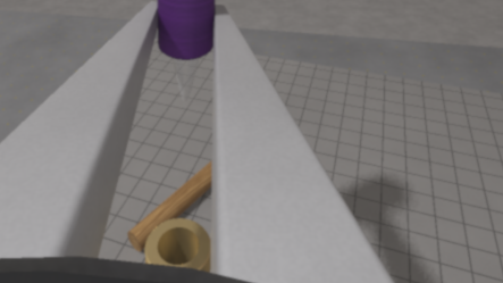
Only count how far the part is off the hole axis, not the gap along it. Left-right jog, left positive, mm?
1.8 mm
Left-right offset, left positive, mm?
-1.8 mm
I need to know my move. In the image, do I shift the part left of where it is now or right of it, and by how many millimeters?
Left of it, 1.8 mm
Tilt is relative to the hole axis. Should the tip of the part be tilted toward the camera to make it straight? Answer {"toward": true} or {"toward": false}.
{"toward": true}
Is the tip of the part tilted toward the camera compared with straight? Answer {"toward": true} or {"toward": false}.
{"toward": false}
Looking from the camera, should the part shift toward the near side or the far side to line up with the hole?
Near side
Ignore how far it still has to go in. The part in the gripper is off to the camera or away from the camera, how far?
Away from the camera, 43.6 mm.
